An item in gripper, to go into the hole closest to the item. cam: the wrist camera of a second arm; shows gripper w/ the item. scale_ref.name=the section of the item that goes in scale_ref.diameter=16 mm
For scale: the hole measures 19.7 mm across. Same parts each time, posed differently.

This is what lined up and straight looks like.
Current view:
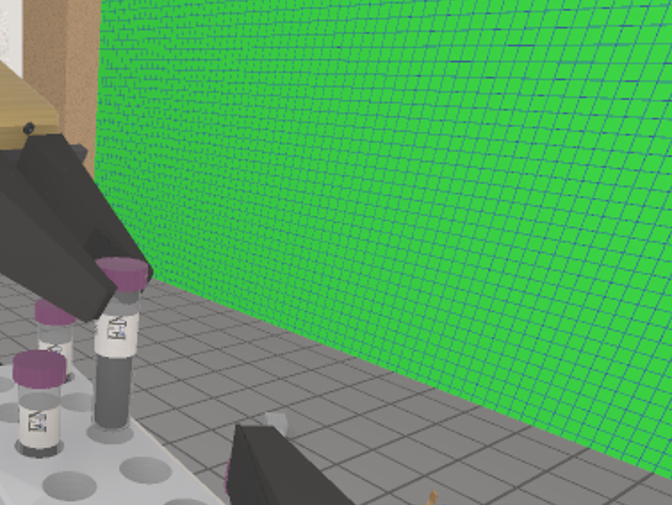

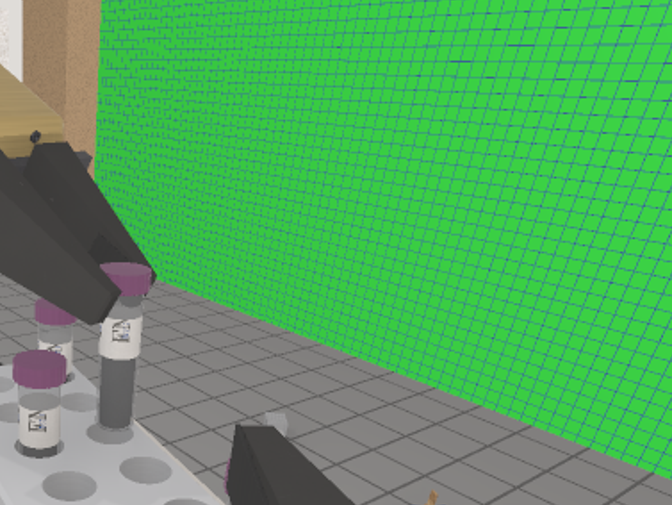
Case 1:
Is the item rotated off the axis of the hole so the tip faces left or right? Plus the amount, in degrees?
0.0°
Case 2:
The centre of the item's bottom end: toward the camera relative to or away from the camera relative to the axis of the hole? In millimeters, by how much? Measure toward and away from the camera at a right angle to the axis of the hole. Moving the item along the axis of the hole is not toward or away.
away, 7.1 mm

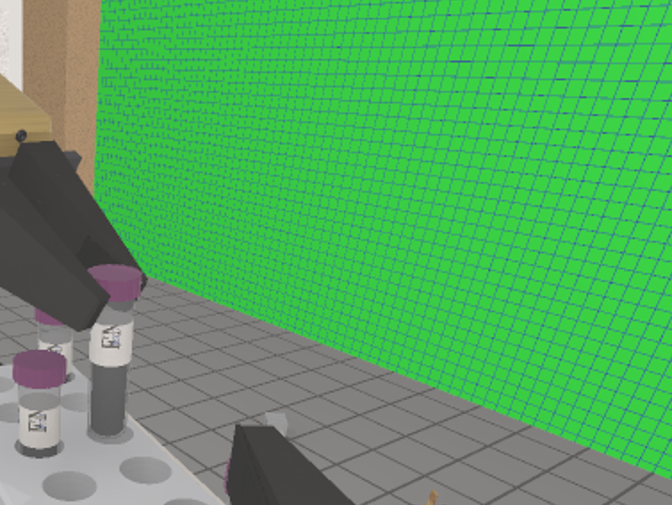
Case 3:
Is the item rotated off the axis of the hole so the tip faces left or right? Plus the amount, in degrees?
right, 0.8°
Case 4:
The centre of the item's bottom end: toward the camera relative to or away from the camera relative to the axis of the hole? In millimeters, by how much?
toward, 1.6 mm

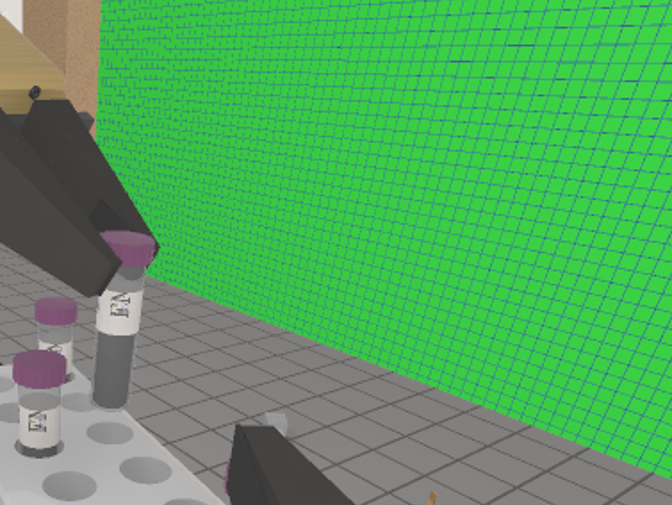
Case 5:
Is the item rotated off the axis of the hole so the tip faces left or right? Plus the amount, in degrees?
left, 2.1°
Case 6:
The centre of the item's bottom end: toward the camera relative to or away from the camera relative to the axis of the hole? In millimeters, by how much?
toward, 1.6 mm
